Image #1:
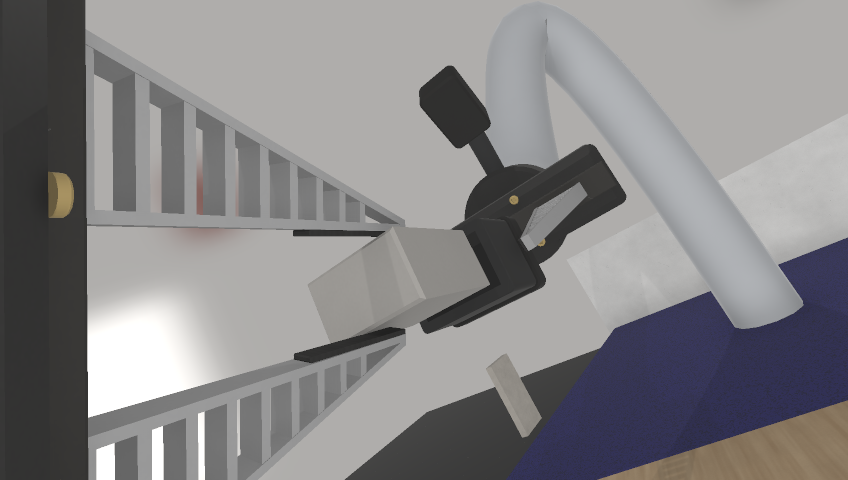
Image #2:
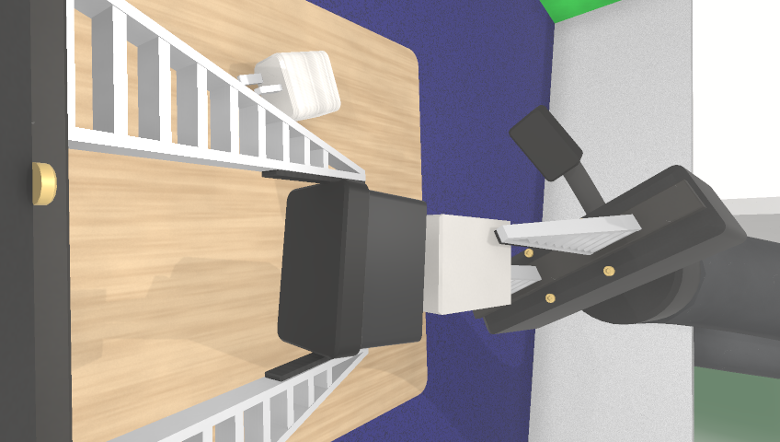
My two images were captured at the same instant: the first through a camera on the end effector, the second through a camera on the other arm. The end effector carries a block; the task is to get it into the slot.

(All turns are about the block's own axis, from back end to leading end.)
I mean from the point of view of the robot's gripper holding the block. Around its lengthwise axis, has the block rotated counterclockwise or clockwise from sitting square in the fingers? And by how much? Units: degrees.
29° counterclockwise
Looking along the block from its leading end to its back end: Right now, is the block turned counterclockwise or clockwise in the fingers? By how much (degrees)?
29° clockwise
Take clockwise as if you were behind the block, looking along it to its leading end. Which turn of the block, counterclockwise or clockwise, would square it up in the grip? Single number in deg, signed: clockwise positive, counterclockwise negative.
29
